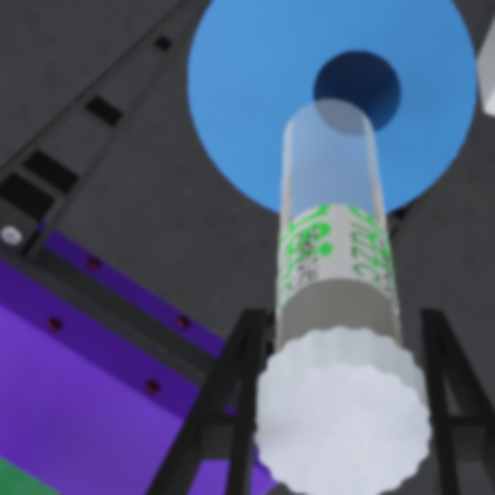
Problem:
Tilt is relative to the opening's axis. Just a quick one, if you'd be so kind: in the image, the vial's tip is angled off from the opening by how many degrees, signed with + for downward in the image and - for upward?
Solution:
-9°

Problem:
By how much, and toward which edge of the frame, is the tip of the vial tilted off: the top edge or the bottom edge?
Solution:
9° toward the top edge

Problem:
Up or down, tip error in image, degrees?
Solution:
Up 9°

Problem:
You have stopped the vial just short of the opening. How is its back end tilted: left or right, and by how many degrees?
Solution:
Right, 2°

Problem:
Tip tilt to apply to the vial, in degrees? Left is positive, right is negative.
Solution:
-2°

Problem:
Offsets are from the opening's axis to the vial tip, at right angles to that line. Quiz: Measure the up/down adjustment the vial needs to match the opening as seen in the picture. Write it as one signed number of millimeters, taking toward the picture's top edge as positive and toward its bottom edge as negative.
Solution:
+4 mm

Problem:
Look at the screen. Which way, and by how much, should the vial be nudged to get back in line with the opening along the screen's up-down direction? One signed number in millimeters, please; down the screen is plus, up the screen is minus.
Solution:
-4 mm

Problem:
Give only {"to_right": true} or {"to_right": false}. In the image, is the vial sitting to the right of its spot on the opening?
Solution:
{"to_right": false}

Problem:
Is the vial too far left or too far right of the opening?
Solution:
left
